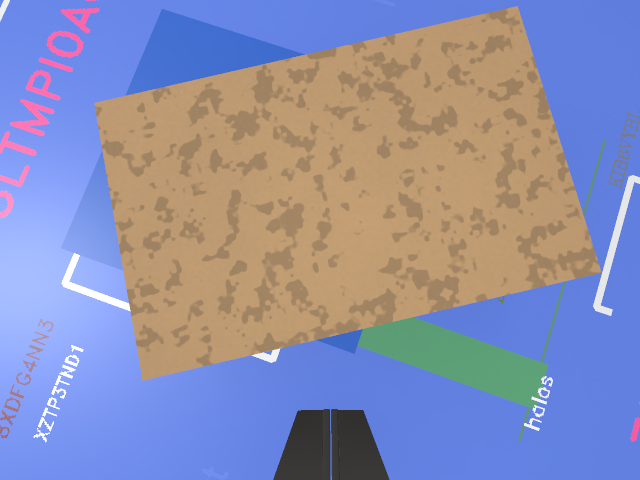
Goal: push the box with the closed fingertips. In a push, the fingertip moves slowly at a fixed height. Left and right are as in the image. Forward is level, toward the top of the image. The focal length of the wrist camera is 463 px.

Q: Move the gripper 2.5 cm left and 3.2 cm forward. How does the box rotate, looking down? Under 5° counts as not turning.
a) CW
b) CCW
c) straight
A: a

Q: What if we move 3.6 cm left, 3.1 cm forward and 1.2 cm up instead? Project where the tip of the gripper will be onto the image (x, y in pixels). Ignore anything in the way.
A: (143, 263)
